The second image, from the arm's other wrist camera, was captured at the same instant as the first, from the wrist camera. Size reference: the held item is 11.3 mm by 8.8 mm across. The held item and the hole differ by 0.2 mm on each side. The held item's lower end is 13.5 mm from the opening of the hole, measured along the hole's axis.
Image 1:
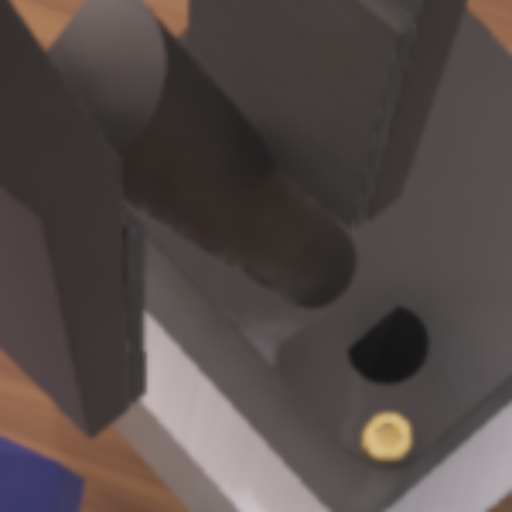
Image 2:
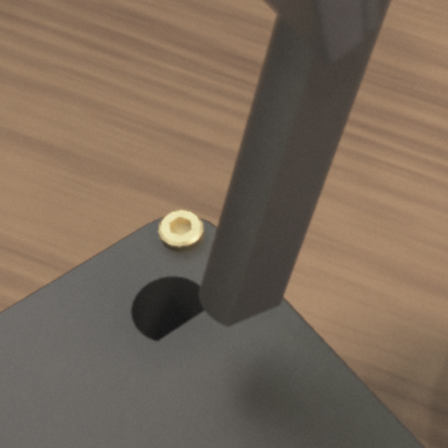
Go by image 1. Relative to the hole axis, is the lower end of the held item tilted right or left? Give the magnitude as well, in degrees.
Right, 10 deg
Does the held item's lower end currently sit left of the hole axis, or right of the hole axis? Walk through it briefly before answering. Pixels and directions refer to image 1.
Lower end at (313, 264), hole at (387, 344)
Gap along the axis ≈ 13.5 mm
Pushed straight in, it lands at (306, 303)
Its miss has a component of 89.7 px left
Scale that way ≈ 6.93 px/mm
Offset = 89.7 / 6.93 = 12.9 mm
=> Left
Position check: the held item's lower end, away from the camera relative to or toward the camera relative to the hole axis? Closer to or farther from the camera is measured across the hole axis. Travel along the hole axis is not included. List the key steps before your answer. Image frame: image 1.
Image 1: lower end at (313, 264), hole at (387, 344)
Image 2: lower end at (240, 300), hole at (170, 308)
Let g be the gap along the axis, d the offset away from image 1's camera, and s the offset to the right in image 1
s ≈ -12.9 mm
In image 1 it looks 6.4 mm out along the axis: 0.35 g + 0.93 d + 0.1 s = 6.4
In image 2 it looks -0.7 mm out along the axis: 0.54 g - 0.71 d + 0.45 s = -0.7
Solving: g = 13.6 mm, d = 3.2 mm
=> Away
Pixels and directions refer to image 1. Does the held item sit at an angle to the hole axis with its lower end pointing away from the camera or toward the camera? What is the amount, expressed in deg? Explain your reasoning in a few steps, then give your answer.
Lower end at (313, 264)
50 mm back along its center line: (216, 182)
If it were straight, that would be at (357, 32)
The difference has a component of 159.8 px toward the camera
At about 10.79 px/mm, that's 159.8 / 10.79 = 14.8 mm
Its top leans asin(14.8 / 50) = 17° that way, so its lower end points away from the camera
=> Away, 17 deg
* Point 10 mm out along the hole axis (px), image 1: (398, 318)
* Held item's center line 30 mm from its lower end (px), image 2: (298, 121)
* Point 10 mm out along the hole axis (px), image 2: (162, 271)
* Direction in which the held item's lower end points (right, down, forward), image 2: [-0.29, 0.68, 0.67]
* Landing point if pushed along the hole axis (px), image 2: (245, 349)
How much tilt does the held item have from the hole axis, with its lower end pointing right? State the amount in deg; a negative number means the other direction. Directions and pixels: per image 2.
-18
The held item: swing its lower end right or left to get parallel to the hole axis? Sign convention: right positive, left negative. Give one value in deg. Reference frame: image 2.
18
